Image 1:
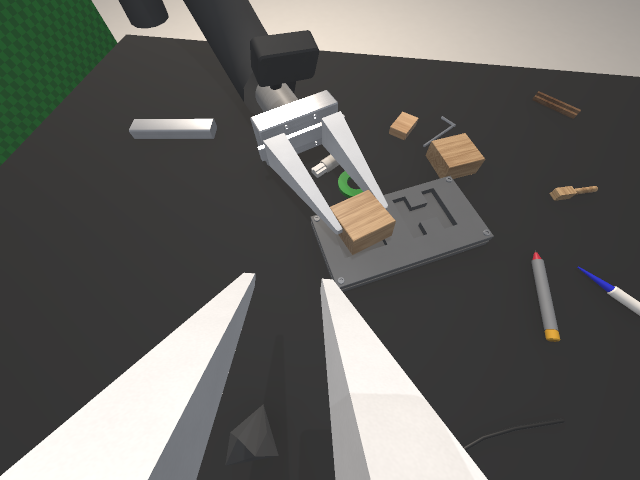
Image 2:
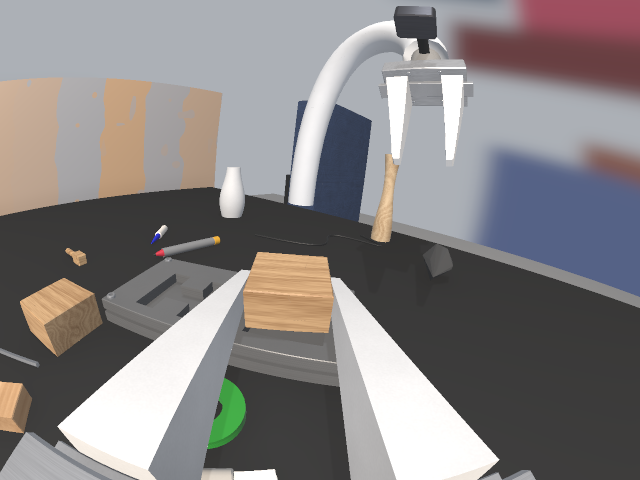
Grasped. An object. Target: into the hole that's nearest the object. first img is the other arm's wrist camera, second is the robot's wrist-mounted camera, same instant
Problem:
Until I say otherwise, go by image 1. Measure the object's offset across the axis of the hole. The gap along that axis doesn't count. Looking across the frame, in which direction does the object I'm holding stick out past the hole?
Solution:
To the right.

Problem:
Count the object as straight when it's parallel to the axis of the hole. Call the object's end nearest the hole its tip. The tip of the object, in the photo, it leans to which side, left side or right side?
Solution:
right

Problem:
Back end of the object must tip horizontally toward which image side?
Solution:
Right

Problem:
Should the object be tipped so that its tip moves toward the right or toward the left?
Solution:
Its tip should move toward the left.

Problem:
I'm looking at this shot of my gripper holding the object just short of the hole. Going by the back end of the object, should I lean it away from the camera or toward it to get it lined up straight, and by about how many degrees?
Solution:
Toward the camera, 4°

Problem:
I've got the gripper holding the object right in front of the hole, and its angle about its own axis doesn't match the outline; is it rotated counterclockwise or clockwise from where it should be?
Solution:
It's rotated 10° counterclockwise from where it should be.

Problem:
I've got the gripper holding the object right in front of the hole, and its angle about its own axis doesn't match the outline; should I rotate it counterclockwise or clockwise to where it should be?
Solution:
Rotate it 10° clockwise.
